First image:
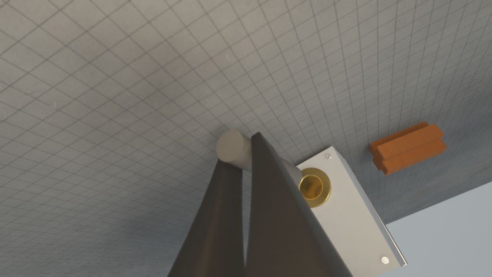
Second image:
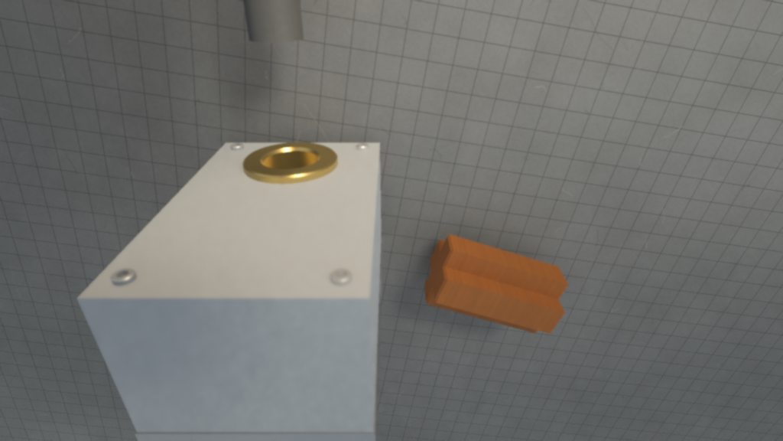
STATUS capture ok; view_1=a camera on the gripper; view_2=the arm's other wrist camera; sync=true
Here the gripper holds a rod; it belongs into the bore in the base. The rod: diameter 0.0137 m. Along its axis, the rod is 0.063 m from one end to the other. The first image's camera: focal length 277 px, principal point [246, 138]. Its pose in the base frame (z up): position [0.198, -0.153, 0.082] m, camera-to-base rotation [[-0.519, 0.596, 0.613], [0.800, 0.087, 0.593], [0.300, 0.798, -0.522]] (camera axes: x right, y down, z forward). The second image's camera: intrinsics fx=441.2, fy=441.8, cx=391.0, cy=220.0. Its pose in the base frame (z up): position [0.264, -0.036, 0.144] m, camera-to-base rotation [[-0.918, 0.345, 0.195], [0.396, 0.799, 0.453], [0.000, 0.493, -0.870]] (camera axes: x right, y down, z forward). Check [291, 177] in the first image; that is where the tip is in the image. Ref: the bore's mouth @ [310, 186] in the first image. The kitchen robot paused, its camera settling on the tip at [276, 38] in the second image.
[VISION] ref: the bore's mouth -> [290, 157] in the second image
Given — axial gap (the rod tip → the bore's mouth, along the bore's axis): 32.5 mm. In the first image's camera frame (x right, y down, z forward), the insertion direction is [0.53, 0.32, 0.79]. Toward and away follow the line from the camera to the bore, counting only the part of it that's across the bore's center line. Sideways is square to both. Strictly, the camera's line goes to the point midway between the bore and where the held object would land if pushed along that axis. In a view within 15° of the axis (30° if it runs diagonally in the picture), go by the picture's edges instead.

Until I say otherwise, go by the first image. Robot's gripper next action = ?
It's lined up and straight, so push it straight in.
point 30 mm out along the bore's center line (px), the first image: [292, 177]
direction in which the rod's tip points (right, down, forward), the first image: [0.53, 0.32, 0.79]
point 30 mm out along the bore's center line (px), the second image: [277, 49]
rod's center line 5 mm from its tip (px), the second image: [274, 17]
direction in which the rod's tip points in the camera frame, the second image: [0.00, 0.87, 0.49]
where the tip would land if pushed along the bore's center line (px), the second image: [290, 157]
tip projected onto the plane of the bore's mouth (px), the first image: [310, 186]
